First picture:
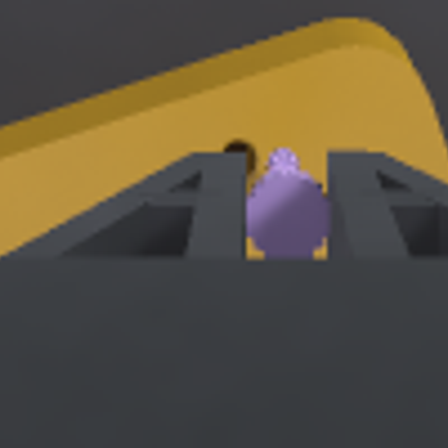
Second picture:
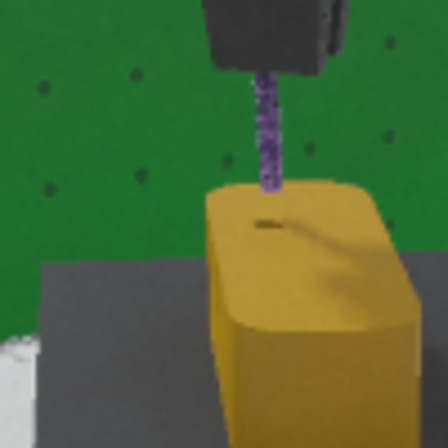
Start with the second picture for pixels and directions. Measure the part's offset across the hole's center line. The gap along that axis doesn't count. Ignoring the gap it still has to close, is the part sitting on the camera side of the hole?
No
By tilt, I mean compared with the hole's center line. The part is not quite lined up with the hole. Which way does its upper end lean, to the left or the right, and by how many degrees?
To the left, 3°
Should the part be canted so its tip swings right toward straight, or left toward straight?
Left
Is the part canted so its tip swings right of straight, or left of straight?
Right
